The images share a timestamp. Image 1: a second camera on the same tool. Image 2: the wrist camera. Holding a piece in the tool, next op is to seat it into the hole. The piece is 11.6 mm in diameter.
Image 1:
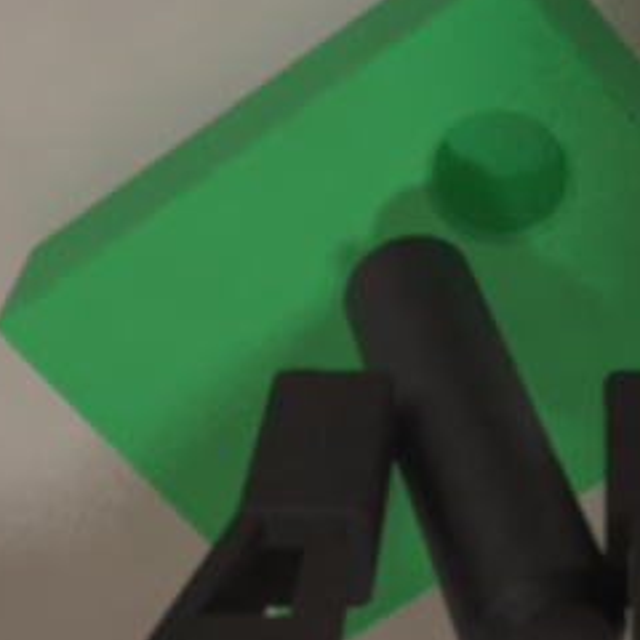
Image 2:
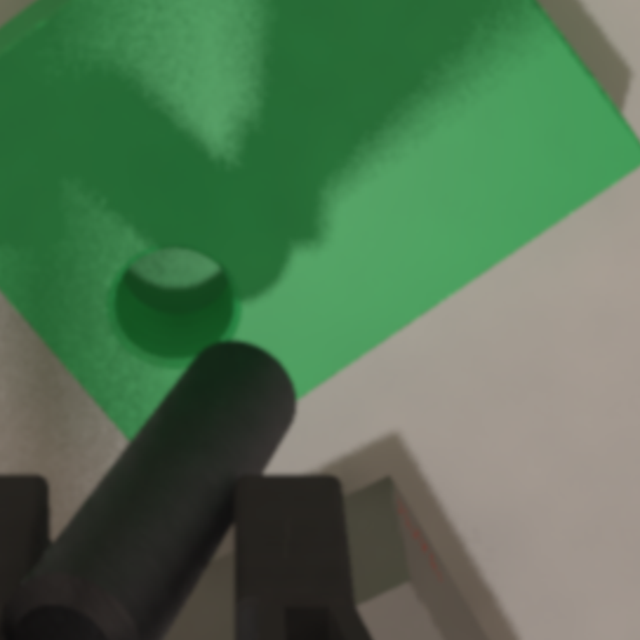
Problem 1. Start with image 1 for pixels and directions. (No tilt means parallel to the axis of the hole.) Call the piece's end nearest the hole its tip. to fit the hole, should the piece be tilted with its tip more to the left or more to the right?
right
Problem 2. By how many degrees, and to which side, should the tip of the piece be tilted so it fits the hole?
18° to the right
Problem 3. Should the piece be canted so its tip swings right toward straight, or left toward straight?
Right
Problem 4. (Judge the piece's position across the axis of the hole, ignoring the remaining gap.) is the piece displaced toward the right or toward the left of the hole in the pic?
toward the left
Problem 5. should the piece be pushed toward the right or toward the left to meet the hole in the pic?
toward the right
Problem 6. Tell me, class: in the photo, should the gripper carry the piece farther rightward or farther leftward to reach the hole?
It should carry it farther rightward.
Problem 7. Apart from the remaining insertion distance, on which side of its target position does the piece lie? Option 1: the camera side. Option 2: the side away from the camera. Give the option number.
2
